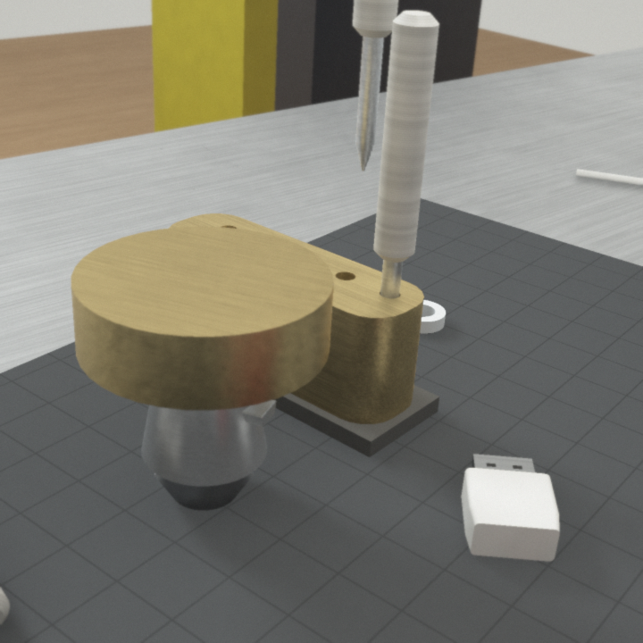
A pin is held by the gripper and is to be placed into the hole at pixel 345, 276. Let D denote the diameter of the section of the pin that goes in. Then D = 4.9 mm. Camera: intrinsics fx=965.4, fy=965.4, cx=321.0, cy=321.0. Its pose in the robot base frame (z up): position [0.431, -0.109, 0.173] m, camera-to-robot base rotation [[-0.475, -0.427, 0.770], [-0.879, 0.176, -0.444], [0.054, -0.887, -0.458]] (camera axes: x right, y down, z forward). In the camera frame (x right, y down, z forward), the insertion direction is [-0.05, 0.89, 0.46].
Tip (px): (363, 170)
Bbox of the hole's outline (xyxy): [335, 271, 355, 280]
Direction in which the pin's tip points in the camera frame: [-0.05, 0.89, 0.46]
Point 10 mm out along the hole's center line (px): (348, 240)
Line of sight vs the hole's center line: 65 degrees
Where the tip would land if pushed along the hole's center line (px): (355, 269)
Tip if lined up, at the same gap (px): (352, 176)
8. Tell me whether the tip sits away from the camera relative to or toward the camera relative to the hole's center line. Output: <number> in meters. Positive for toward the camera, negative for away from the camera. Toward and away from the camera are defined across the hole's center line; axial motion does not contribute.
-0.005
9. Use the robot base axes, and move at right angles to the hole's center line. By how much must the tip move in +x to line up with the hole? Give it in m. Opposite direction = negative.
-0.003
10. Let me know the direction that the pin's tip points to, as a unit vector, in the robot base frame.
[0.00, 0.00, -1.00]
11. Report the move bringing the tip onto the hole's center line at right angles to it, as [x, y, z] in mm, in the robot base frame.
[-2.9, 4.7, 0.0]
